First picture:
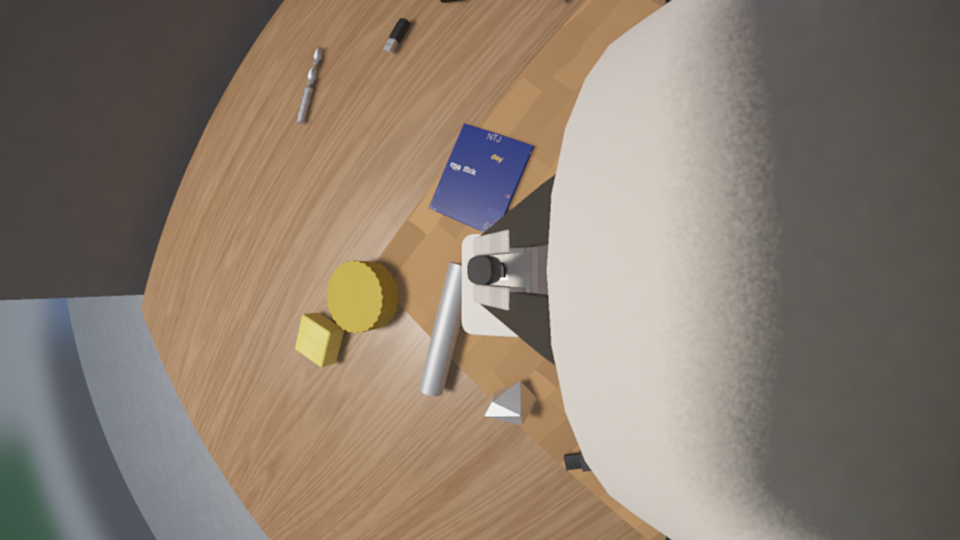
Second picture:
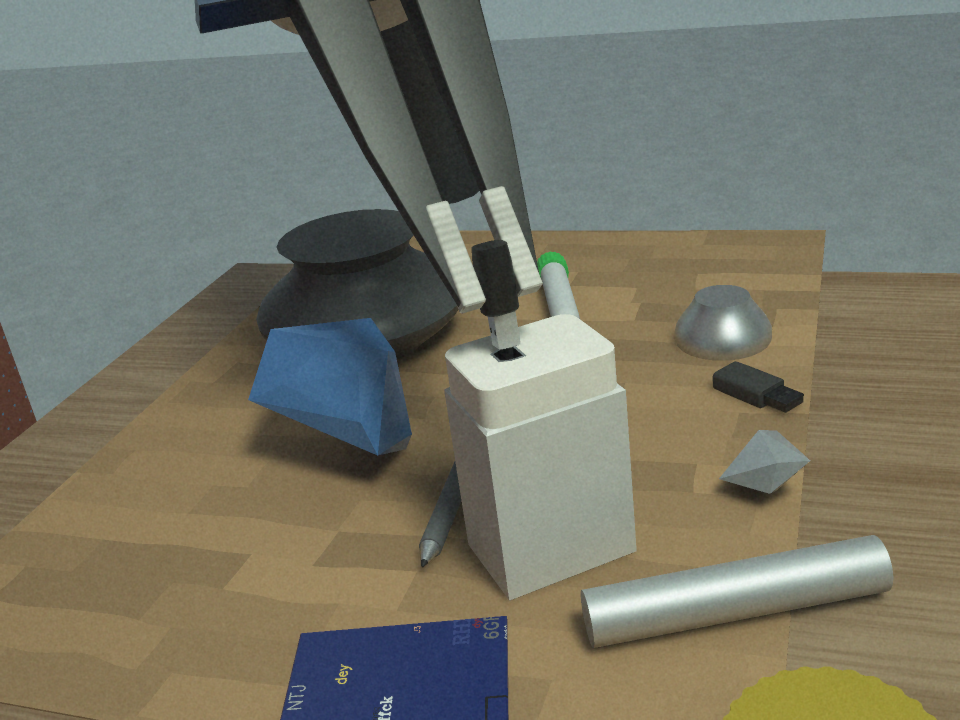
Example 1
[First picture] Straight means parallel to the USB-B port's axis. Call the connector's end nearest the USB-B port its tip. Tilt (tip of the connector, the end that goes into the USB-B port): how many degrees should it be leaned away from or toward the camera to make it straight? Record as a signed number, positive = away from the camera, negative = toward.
-7°
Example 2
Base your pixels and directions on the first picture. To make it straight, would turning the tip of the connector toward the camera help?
Yes
